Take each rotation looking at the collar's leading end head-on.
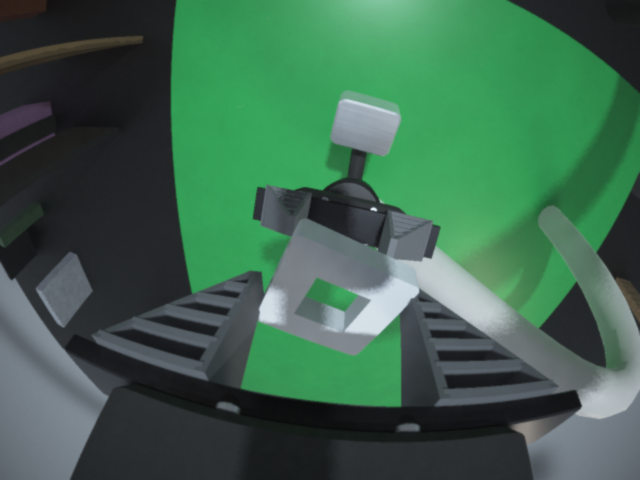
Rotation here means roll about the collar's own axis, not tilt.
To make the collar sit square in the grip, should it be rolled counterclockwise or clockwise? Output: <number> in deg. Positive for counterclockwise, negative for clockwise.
-22
